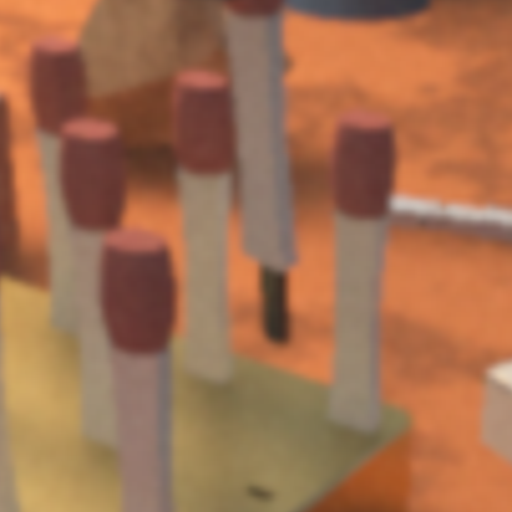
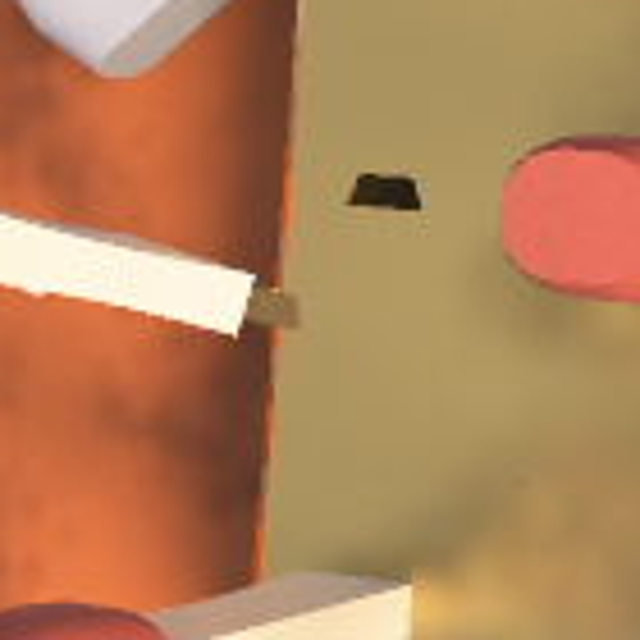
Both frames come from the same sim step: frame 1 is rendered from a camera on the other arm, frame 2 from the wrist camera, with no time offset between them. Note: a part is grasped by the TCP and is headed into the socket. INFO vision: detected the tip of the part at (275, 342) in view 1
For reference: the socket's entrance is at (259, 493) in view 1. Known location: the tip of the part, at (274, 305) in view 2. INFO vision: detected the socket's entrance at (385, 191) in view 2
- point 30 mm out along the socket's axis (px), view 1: (259, 337)
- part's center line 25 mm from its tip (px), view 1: (266, 206)
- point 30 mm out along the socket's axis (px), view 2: (224, 182)
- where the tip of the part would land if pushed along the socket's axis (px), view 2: (405, 301)
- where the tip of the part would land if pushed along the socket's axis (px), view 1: (275, 470)
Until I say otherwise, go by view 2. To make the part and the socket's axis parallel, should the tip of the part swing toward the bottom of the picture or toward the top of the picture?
up
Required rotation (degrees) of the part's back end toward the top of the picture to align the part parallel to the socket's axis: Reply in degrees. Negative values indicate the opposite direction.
-6
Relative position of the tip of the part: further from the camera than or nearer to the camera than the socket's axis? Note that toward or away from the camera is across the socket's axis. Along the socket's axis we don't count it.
nearer
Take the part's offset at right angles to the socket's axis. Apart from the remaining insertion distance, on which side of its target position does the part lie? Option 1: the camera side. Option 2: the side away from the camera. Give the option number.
1
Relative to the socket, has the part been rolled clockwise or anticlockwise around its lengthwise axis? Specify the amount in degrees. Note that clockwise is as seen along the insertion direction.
11° clockwise
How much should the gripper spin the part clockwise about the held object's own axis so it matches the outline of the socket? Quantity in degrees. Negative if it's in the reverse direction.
-11
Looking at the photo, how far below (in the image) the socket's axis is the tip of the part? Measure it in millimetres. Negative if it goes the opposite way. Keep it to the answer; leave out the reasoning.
8
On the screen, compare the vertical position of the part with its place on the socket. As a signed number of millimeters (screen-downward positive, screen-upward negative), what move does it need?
-8 mm
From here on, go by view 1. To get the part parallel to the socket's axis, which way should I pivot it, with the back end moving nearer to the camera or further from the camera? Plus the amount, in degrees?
4° further
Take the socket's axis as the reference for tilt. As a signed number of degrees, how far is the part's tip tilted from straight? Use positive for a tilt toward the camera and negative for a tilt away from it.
-4°
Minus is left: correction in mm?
-3 mm
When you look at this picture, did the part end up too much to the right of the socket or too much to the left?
right
